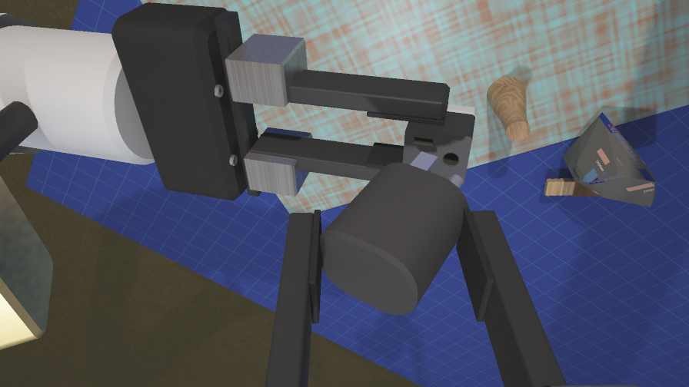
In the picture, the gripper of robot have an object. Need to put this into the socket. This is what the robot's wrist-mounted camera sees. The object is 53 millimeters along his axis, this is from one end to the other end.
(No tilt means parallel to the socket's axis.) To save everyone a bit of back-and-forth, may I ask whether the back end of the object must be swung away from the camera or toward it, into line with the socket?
Toward

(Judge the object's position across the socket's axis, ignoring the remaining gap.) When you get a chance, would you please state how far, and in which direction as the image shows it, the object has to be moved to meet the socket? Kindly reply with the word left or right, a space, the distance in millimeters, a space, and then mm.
left 4 mm

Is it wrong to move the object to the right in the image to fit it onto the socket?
Yes

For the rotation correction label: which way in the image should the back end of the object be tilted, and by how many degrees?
Right, 16.8°

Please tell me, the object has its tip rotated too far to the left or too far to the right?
Too far to the right.

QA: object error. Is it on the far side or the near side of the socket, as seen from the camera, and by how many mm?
Near side, 3 mm

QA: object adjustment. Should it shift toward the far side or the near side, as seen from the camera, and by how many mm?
Far side, 3 mm
